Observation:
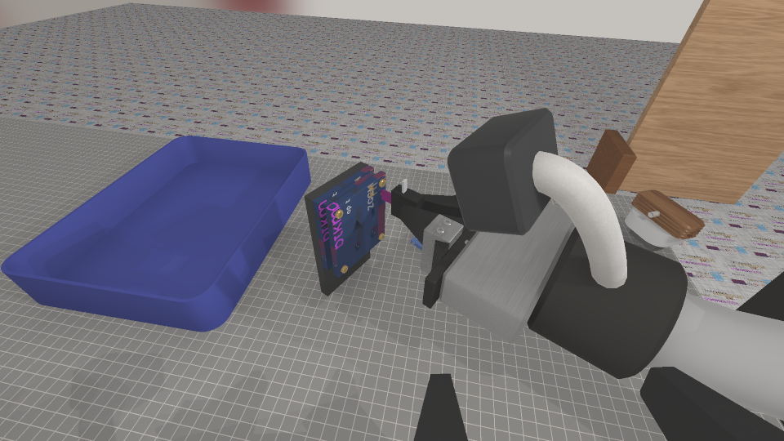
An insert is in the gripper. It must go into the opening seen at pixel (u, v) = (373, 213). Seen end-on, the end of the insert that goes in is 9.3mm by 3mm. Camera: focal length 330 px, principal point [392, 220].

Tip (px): [382, 193]
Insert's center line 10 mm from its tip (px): [393, 198]
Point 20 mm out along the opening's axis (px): [395, 224]
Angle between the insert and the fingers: 0°
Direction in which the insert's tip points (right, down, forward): [-0.80, -0.41, 0.44]
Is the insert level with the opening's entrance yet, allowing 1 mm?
Yes
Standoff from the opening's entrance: 0.2 mm
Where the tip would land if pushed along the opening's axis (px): [382, 193]
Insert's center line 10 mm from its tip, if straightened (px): [393, 198]
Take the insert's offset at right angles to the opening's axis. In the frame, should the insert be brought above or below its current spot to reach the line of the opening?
Below
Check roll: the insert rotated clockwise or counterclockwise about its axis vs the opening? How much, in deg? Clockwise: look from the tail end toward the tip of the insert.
Can't tell exactly from this view: probably between 3° clockwise and 34° counterclockwise. I'd look again from closer, or from another side.
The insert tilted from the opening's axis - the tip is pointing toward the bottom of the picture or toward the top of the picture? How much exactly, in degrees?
0°
